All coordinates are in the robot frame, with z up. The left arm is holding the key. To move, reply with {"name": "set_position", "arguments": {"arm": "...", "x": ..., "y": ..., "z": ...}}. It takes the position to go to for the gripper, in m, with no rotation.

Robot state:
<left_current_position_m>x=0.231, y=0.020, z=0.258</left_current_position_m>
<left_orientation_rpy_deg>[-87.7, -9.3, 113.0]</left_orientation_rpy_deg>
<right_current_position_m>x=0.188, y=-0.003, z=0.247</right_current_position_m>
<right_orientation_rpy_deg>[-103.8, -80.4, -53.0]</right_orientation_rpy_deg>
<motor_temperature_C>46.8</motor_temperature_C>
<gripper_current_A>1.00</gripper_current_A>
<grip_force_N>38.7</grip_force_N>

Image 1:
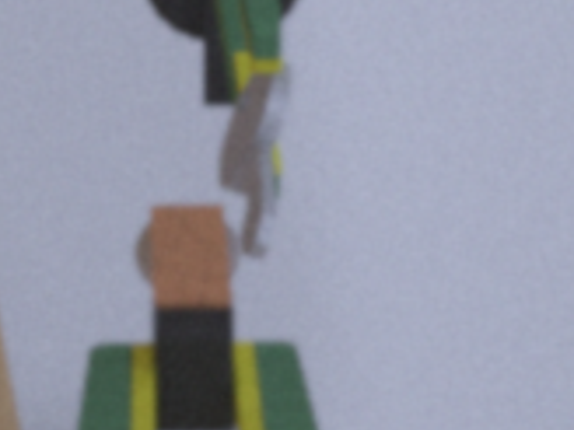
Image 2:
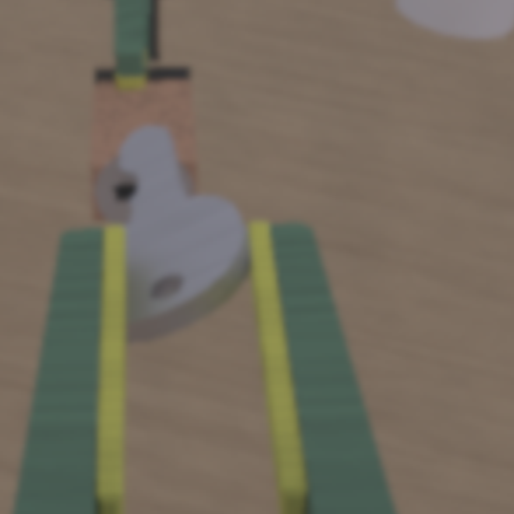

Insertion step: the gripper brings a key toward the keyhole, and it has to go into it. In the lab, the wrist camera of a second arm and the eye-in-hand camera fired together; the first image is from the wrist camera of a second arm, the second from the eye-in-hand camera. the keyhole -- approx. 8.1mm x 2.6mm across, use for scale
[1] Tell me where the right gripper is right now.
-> x=0.188, y=-0.003, z=0.247
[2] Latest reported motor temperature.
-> 46.8 C
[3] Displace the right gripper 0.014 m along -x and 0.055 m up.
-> {"name": "set_position", "arguments": {"arm": "right", "x": 0.174, "y": -0.003, "z": 0.302}}
